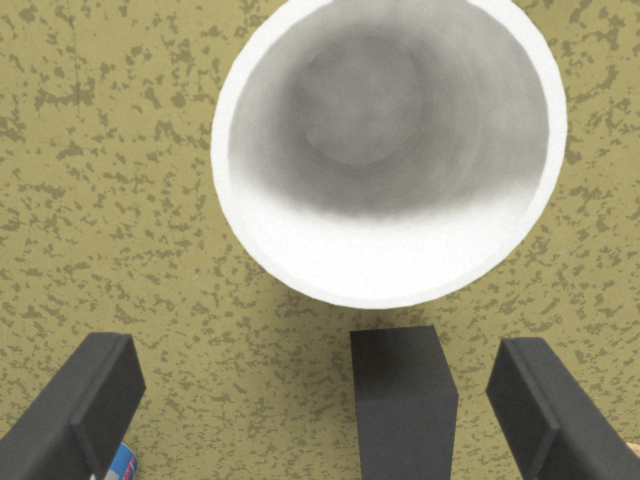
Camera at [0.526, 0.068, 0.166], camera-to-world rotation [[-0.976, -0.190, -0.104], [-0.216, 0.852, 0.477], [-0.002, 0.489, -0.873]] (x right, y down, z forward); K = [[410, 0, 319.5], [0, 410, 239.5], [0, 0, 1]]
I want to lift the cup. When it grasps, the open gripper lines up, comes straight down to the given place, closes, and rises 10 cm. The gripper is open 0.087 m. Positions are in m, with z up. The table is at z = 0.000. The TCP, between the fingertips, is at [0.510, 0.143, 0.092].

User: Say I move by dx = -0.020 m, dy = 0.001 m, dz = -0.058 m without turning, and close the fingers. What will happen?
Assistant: The fingers miss it, and close on air.

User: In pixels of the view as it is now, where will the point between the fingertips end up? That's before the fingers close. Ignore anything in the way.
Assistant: [369, 258]

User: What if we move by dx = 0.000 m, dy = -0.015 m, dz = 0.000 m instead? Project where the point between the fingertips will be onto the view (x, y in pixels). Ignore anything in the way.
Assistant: [330, 315]

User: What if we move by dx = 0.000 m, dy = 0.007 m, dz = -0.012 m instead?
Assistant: [311, 348]
